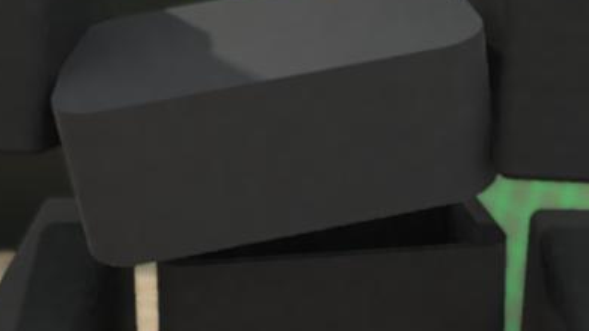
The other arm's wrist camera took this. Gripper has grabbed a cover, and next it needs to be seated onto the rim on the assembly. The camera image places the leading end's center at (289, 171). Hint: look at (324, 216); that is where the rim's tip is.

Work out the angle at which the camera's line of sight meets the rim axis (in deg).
67°
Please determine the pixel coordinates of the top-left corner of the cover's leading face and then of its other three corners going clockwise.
(107, 154), (448, 88), (512, 193), (84, 278)
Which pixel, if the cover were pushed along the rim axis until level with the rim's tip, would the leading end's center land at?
(290, 229)
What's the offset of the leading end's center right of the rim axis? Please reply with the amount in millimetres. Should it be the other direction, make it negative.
-2.9
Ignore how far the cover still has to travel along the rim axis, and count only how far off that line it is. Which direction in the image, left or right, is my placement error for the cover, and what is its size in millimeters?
Left, 2.9 mm
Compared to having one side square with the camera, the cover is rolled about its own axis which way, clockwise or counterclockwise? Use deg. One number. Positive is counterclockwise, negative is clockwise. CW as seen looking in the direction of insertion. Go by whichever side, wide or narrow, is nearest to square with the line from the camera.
0
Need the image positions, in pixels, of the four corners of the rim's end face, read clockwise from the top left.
(159, 191), (459, 175), (515, 244), (154, 268)
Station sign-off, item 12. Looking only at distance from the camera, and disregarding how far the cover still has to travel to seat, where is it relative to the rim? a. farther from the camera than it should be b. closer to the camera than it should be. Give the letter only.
b
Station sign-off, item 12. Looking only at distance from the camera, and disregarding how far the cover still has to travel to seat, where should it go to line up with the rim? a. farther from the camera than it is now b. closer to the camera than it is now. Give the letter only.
a
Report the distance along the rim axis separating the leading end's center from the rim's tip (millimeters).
5.0 mm
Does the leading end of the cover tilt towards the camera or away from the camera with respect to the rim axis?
away
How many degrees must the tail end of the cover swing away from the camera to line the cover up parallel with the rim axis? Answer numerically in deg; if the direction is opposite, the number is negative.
9
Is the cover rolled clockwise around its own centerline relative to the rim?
yes
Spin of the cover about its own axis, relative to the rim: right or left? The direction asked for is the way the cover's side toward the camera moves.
left
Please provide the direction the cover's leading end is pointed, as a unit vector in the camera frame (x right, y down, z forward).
[0.15, 0.94, 0.31]
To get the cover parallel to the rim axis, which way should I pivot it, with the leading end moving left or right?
left
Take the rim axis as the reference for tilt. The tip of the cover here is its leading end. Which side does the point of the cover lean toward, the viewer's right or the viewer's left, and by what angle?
The viewer's right, 8°
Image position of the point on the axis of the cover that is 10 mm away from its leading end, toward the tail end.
(269, 61)
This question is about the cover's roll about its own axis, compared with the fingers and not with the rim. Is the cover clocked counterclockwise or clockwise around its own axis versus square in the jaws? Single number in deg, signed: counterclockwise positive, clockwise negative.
9
